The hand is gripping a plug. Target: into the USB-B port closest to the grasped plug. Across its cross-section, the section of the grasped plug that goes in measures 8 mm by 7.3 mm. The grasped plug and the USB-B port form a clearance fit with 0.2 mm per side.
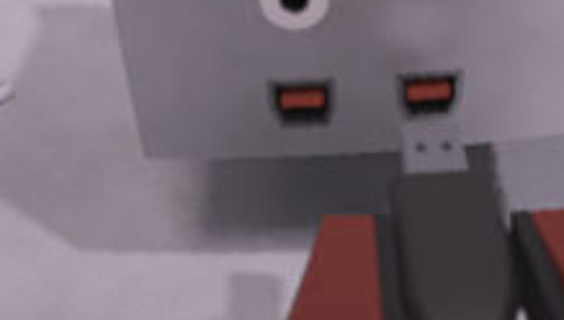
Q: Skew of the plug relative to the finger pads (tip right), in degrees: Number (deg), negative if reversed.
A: -3

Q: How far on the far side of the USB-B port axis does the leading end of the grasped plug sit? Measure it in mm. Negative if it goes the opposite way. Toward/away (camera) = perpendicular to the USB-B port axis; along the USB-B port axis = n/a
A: -0.5
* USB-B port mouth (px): [429, 95]
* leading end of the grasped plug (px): [426, 140]
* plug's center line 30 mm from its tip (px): [457, 301]
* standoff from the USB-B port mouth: 10.7 mm
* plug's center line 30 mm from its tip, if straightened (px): [457, 301]
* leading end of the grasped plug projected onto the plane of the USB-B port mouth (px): [418, 95]
